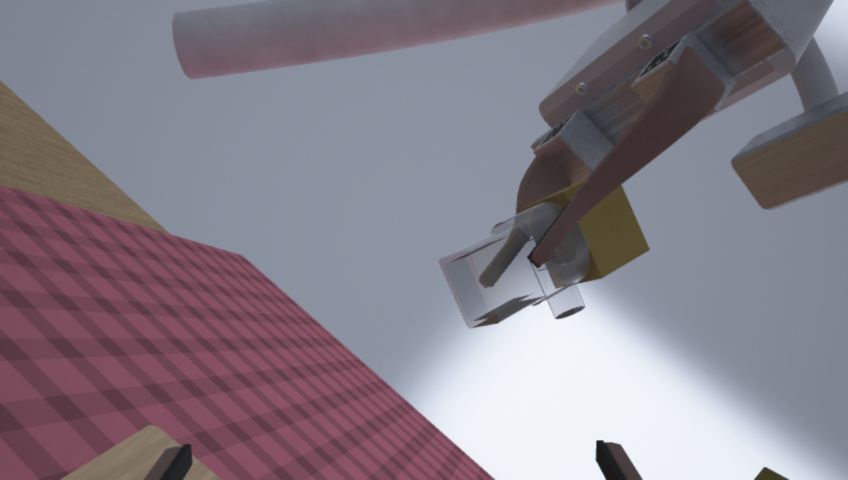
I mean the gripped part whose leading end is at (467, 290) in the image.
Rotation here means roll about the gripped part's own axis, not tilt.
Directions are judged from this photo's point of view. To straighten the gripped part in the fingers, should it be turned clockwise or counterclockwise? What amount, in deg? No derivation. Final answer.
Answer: 5.0° counterclockwise
